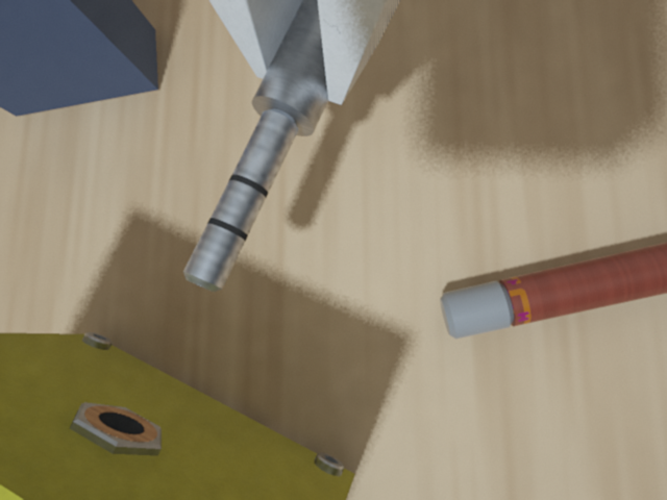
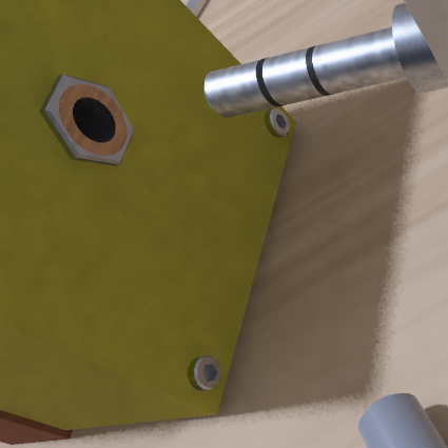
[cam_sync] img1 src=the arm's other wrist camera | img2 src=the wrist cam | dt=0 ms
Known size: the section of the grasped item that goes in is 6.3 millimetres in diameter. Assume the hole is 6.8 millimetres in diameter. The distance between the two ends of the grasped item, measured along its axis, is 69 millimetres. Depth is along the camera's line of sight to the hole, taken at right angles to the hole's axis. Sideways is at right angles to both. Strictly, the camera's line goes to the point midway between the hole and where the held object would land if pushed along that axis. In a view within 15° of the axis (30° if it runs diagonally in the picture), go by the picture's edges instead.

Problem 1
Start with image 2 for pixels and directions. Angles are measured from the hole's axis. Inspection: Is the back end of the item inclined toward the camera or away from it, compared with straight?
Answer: The back end is inclined 4° away from the camera.
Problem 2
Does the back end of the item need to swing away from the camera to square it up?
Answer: No
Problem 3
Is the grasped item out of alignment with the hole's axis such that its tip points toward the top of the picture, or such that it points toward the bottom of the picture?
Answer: up
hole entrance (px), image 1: x=121, y=423
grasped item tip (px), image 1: x=200, y=286
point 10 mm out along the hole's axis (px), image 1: x=153, y=358
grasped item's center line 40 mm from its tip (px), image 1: x=307, y=66
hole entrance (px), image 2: x=94, y=120
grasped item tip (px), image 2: x=215, y=96
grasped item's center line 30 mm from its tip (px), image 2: x=411, y=49
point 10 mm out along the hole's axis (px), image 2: x=144, y=104
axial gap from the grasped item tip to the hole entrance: 22.3 mm
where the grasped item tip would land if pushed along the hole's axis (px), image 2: x=99, y=130
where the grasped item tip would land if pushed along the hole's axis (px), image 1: x=132, y=425
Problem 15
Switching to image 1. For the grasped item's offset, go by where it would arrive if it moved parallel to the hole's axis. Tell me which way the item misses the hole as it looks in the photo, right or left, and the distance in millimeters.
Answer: Right, 1.5 millimeters
